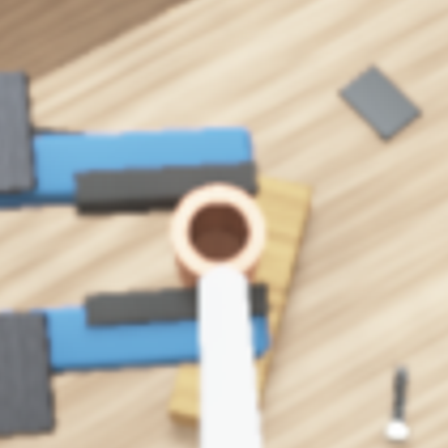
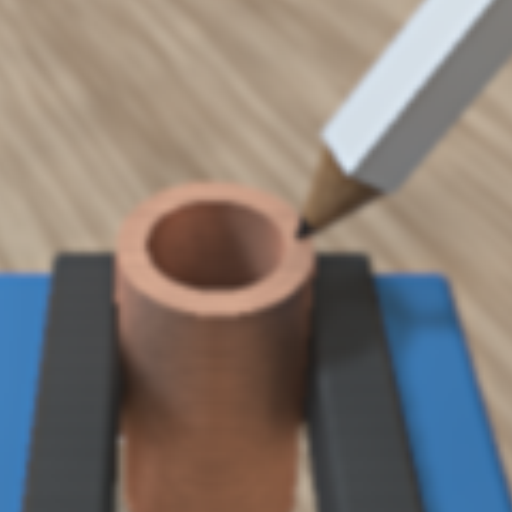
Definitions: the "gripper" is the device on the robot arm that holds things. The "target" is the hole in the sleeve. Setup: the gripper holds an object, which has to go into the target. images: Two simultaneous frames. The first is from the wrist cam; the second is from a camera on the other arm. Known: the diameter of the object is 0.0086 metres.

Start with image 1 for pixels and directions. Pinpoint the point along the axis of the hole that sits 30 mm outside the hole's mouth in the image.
(220, 194)

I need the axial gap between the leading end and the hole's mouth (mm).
0.7

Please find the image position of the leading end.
(222, 269)

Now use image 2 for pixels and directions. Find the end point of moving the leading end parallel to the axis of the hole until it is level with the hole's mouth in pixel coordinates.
(298, 244)

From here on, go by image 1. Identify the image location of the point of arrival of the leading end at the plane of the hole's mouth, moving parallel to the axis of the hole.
(221, 270)

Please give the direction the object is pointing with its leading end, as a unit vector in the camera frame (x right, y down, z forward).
[-0.01, -0.43, 0.90]

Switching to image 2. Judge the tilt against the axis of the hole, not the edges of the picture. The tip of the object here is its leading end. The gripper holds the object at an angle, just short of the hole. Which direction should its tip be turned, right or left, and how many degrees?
Right, 29 degrees

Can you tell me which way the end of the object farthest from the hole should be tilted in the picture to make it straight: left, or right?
Left

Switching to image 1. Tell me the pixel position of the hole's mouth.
(218, 231)

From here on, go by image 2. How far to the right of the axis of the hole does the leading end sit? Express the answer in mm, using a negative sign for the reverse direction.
7.0

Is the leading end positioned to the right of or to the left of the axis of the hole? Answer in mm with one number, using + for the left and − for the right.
-7.0

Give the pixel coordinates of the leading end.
(298, 238)

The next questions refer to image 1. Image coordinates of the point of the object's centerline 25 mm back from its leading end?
(224, 318)

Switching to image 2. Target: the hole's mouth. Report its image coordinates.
(215, 244)

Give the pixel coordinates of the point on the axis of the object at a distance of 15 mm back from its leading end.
(399, 115)

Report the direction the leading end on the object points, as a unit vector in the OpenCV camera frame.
[-0.48, 0.71, 0.51]

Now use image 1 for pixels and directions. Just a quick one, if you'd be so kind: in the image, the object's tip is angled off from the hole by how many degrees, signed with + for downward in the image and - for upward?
-29°

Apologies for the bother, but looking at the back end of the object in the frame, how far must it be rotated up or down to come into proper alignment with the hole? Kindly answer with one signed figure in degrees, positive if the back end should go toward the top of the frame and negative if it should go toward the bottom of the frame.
+29°
